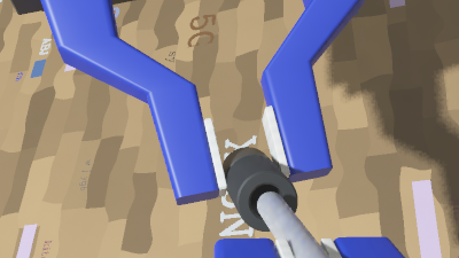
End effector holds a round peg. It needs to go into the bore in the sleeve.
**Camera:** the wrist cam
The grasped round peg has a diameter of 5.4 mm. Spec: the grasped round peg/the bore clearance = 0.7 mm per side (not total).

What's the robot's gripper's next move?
It's lined up and straight, so guide it straight in.
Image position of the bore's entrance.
(267, 201)
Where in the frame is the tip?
(270, 204)
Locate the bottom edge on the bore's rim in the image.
(267, 218)
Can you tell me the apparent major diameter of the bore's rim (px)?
34
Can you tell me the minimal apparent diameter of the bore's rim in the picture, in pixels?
33
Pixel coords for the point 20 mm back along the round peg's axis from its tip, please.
(290, 233)
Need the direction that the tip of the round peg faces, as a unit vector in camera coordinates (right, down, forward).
[-0.02, -0.02, 1.00]
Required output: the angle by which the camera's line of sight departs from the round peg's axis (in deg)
17
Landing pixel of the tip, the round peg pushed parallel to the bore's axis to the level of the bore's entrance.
(267, 201)
